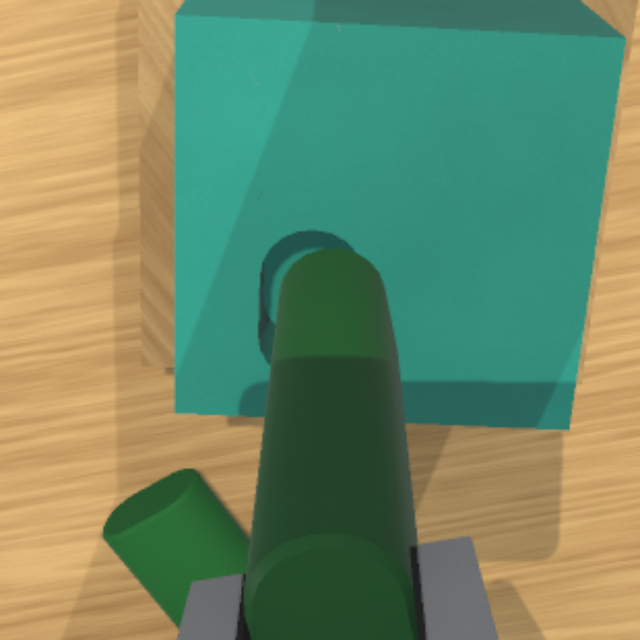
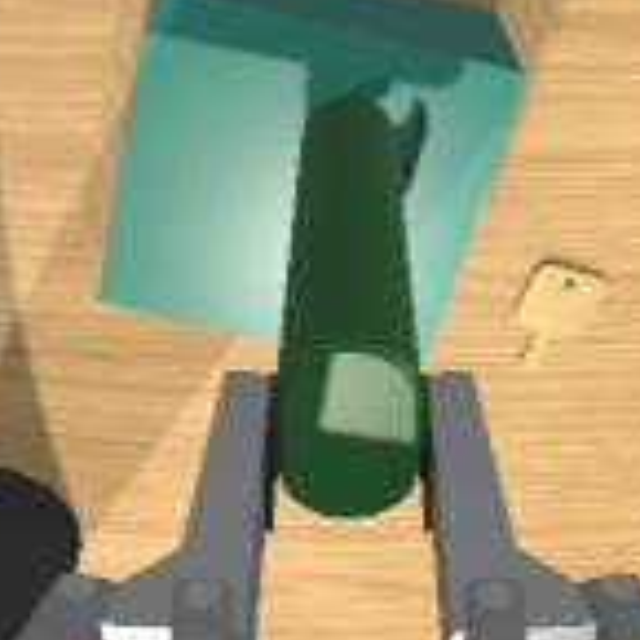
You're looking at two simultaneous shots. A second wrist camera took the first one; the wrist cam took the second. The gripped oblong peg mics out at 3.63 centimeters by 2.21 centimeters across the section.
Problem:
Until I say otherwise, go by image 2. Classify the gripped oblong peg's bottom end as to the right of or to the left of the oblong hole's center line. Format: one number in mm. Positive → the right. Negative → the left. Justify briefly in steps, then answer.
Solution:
Tip at (348, 164), oblong hole at (374, 148)
Gap along the axis ≈ 10.1 mm
Pushed straight in, it lands at (348, 147)
Its miss has a component of 25.7 px to the left
Scale that way ≈ 4.09 px/mm
Offset = 25.7 / 4.09 = 6.3 mm
Answer: -6.3
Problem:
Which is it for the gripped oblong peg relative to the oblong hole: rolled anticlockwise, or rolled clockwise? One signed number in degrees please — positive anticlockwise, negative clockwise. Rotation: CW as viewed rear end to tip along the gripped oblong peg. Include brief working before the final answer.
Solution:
Across its tip, its midline runs from (306, 164) to (390, 164)
Matched to the oblong hole, that would run from (307, 155) to (389, 174)
So it's rolled about 14° anticlockwise
Answer: 14
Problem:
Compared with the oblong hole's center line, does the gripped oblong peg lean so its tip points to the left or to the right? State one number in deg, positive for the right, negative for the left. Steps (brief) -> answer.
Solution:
Tip at (348, 164)
50 mm back along its center line: (348, 277)
If it were straight, that would be at (346, 276)
The difference has a component of 1.9 px to the right
At about 5.23 px/mm, that's 1.9 / 5.23 = 0.4 mm
Its rear end leans asin(0.4 / 50) = 0° that way
Answer: 0
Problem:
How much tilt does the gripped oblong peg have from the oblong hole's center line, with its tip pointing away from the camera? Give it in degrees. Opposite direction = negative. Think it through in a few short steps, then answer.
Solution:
If it were straight, the gripped oblong peg would be seen about 25° from end-on
It's seen about 26° from end-on
Its rear end leans 26 - 25 = 1° further from the camera, so its tip points nearer to the camera
Answer: -1
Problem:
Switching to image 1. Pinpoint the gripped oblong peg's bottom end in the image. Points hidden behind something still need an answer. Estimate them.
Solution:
(339, 325)
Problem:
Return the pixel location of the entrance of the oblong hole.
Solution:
(310, 308)
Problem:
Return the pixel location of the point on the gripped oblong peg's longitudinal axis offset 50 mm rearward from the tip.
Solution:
(339, 454)
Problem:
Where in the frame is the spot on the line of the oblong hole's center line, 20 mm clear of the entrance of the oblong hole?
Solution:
(309, 349)
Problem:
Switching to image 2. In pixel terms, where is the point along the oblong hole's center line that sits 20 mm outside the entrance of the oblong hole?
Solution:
(376, 185)
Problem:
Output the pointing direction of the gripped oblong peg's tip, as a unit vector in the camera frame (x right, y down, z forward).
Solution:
[0.00, -0.36, 0.93]
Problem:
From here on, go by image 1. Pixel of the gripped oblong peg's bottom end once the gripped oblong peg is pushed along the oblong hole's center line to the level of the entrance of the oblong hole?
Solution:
(339, 304)
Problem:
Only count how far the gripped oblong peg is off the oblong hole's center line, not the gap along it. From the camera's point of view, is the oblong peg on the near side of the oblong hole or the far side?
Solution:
The near side.
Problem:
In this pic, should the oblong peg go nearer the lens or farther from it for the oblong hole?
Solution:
Farther
